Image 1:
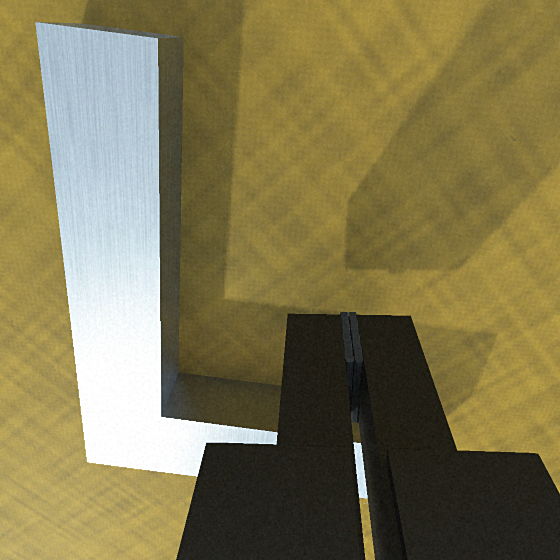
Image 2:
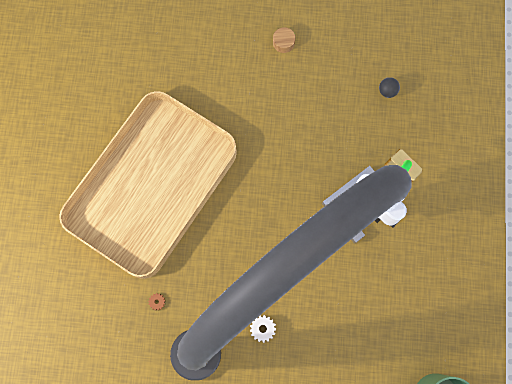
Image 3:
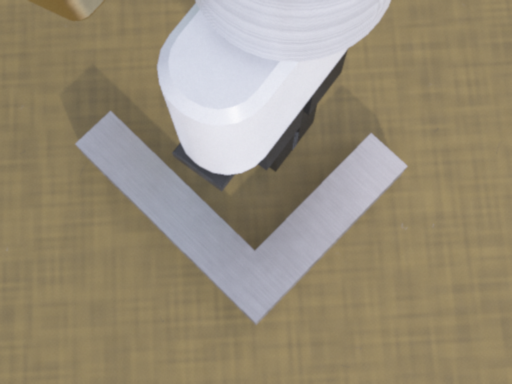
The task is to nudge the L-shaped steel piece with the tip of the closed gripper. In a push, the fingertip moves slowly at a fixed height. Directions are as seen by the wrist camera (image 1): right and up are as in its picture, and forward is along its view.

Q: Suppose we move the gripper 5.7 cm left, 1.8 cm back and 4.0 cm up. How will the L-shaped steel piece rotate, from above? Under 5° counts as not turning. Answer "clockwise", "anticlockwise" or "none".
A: anticlockwise

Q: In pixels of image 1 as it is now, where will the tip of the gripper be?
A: (92, 162)

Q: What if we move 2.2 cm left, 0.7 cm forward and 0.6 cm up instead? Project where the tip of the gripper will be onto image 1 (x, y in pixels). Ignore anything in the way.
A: (259, 316)

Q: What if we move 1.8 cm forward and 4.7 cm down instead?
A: (337, 495)

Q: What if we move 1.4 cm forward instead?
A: (339, 335)

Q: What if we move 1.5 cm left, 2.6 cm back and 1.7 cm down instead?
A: (286, 443)

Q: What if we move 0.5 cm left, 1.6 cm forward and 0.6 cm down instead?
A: (321, 356)

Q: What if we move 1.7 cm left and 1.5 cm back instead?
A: (277, 350)
